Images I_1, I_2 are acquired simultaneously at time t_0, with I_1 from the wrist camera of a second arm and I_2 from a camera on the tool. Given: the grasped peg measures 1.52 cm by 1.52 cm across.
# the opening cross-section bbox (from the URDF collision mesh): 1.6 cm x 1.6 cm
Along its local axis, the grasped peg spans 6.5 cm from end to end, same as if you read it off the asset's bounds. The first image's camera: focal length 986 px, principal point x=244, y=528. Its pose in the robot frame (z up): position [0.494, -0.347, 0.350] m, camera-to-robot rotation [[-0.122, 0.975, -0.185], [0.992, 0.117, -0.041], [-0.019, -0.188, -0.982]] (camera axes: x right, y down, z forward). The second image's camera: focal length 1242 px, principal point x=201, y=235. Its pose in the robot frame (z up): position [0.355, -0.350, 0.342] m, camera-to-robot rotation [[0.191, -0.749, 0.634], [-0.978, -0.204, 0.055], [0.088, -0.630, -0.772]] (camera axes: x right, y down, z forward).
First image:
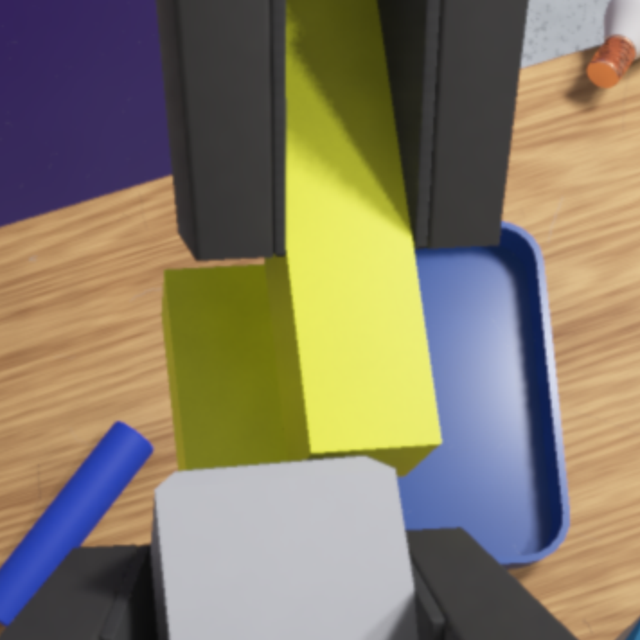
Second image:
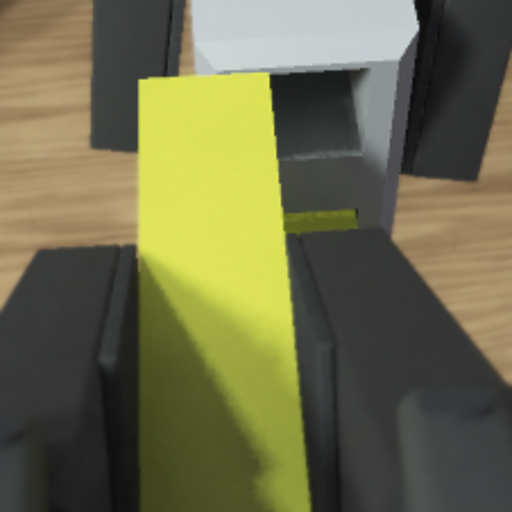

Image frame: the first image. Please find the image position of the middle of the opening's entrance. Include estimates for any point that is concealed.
x=264, y=485
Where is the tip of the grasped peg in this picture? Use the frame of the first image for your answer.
x=361, y=465
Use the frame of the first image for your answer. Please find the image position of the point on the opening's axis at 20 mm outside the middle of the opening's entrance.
x=245, y=332
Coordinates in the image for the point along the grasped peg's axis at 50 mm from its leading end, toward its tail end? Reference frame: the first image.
x=314, y=96
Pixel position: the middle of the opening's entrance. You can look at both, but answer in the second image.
x=302, y=117
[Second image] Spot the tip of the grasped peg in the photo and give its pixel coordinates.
x=206, y=121
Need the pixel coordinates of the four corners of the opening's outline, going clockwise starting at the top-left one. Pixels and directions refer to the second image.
x=236, y=76, x=370, y=67, x=362, y=155, x=239, y=163
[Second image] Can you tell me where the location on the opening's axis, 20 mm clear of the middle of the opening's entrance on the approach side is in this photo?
x=318, y=246
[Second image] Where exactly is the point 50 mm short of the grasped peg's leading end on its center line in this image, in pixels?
x=224, y=489
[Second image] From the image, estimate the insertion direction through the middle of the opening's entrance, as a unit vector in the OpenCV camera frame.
[-0.05, -0.79, 0.61]
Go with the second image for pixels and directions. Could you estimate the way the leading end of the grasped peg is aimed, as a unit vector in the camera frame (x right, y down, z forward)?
[-0.03, -0.78, 0.63]
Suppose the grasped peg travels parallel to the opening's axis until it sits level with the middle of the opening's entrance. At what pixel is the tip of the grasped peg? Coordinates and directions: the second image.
x=206, y=114
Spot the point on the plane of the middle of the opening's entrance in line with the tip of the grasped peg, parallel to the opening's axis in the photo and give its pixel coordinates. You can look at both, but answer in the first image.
x=363, y=473
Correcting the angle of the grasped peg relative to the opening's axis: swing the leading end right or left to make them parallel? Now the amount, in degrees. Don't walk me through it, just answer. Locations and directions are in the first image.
Right, 1°
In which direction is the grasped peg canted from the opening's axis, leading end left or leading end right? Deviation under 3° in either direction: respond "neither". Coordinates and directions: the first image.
neither
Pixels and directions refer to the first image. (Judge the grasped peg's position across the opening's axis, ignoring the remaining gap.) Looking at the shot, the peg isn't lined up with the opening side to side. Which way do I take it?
Left
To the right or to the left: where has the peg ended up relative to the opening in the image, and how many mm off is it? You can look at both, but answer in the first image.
To the right, 12 mm
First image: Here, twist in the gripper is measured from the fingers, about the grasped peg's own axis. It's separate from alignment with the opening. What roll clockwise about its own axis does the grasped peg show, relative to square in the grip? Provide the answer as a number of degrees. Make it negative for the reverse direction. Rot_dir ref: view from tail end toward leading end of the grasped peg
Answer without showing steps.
0
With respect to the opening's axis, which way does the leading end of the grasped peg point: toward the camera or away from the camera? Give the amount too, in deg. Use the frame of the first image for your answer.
Away, 2°
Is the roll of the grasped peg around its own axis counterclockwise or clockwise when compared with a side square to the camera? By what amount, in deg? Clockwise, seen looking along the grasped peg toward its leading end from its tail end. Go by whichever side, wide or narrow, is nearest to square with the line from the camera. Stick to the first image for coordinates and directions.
Counterclockwise, 15°
